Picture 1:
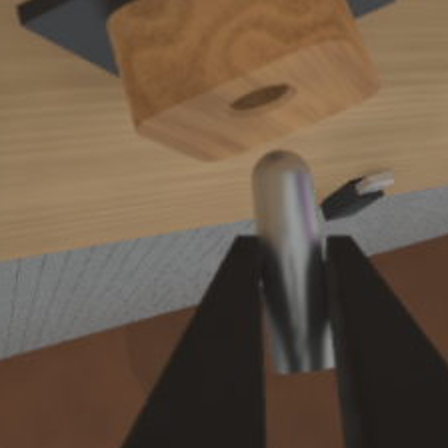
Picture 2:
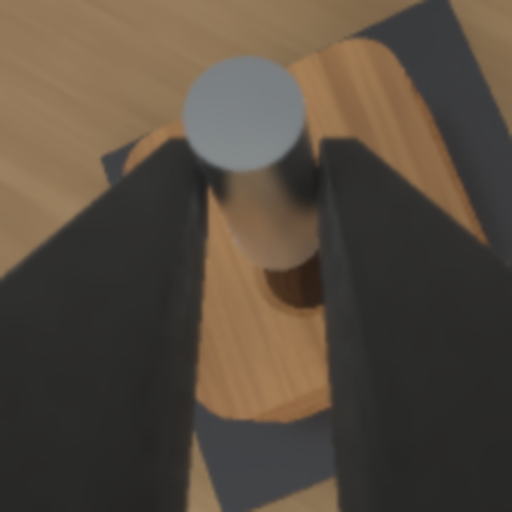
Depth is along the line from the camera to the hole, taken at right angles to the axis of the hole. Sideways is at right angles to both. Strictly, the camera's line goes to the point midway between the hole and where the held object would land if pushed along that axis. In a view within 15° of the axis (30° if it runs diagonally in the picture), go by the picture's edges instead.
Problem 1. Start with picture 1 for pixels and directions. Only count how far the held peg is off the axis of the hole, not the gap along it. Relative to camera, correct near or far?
Near
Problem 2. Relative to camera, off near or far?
Far
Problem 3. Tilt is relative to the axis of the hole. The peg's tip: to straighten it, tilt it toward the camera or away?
Away, by 6°.
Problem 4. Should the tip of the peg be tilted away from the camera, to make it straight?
Yes
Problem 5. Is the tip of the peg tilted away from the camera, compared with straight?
No
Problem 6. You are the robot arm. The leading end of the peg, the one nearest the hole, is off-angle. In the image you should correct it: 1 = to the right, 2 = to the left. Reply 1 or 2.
2
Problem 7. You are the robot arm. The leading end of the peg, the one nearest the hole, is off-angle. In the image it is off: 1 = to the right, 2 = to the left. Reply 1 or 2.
1
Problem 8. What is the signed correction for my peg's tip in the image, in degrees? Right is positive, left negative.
-12°
